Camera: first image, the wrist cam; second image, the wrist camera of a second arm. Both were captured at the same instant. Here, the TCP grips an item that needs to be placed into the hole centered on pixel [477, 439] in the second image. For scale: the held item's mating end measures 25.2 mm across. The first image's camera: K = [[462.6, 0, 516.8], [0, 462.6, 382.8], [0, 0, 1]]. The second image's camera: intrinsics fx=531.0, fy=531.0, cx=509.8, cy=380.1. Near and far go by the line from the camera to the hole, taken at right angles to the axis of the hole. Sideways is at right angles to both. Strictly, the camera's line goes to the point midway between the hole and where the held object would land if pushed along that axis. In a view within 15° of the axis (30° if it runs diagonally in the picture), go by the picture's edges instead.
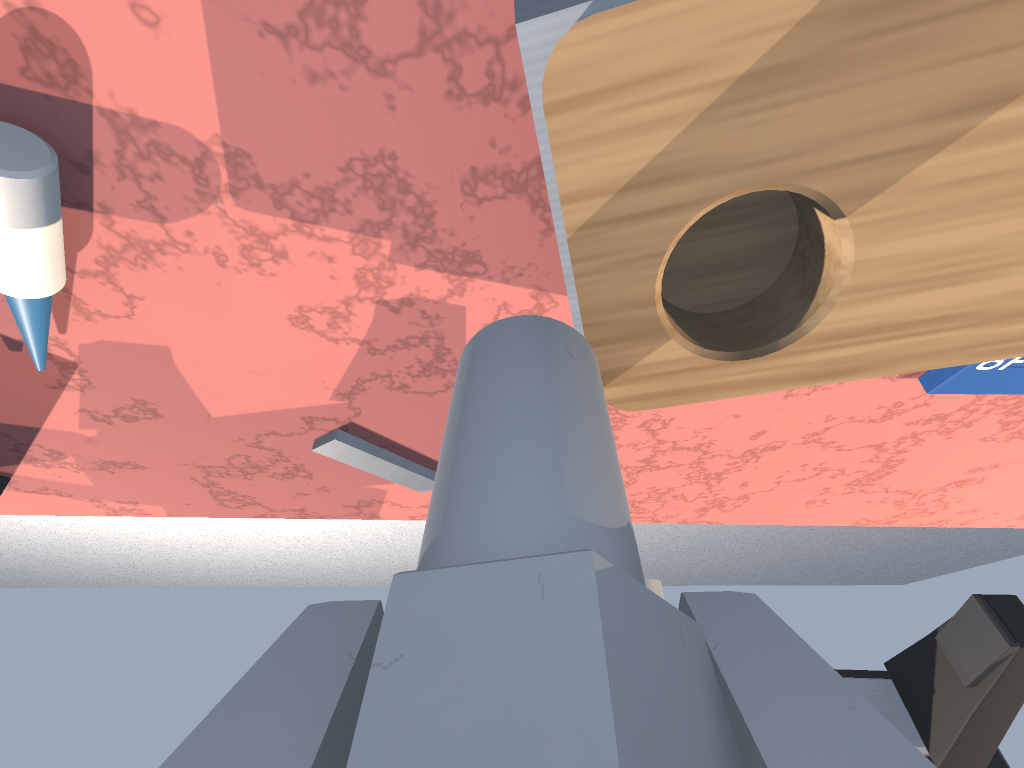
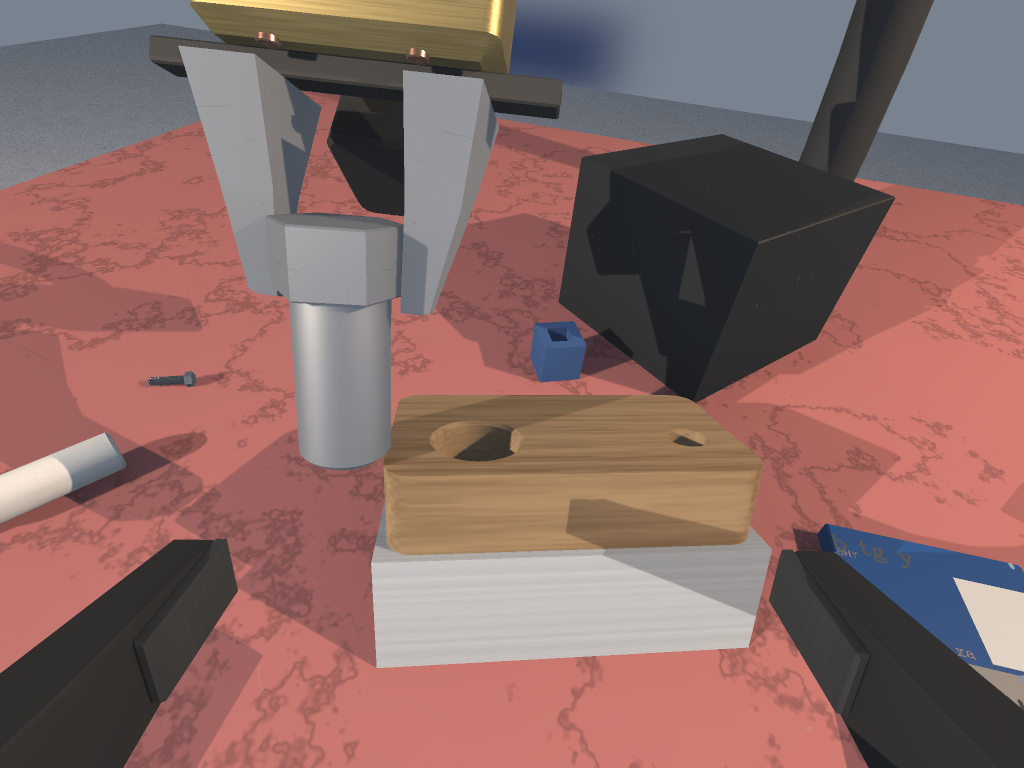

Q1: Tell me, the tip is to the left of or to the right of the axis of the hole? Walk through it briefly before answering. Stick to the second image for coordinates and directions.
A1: Tip at (346,450), hole at (477,439)
Gap along the axis ≈ 0.8 mm
Pushed straight in, it lands at (346,453)
Its miss has a component of 130.7 px to the left
Scale that way ≈ 3.37 px/mm
Offset = 130.7 / 3.37 = 38.8 mm
Final answer: left

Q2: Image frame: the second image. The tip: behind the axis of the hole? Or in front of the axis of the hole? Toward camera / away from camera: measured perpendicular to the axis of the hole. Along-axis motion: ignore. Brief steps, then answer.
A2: The second image: tip at (346,450), hole at (477,439)
The first image: tip at (527,370), hole at (750,282)
Let g be the gap along the axis, d the offset away from the second image's camera, and s the offset to the right in the second image
s ≈ -38.7 mm
In the second image it looks -4.0 mm out along the axis: 0.9 g + 0.43 d + 0.06 s = -4.0
In the first image it looks -11.9 mm out along the axis: 0.52 g - 0.74 d + 0.44 s = -11.9
Solving: g = 1.1 mm, d = -6.2 mm
Final answer: in front

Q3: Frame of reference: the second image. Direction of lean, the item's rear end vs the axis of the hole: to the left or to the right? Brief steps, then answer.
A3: Tip at (346,450)
50 mm back along its center line: (340,278)
If it were straight, that would be at (334,276)
The difference has a component of 7.0 px to the right
At about 4.07 px/mm, that's 7.0 / 4.07 = 1.7 mm
Its rear end leans asin(1.7 / 50) = 2° that way, so its tip points to the left
Final answer: right

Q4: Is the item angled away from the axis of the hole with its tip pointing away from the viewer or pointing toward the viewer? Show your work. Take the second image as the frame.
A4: If it were straight, the item would be seen about 64° from end-on
It's seen about 60° from end-on
Its rear end leans 64 - 60 = 4° toward the viewer, so its tip points away from the viewer
Final answer: away
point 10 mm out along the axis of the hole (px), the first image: (775,310)
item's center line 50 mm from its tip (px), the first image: (529,672)
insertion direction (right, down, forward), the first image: [0.07, -0.57, 0.82]
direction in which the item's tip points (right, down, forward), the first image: [0.02, -0.61, 0.79]
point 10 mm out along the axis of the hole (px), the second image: (477,409)
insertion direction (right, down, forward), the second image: [-0.04, 0.94, 0.33]
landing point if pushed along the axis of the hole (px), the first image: (528,367)

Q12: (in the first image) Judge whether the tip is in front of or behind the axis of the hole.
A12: behind

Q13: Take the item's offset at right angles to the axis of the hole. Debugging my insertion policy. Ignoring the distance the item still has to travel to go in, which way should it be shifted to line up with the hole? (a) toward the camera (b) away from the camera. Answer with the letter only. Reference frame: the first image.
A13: a
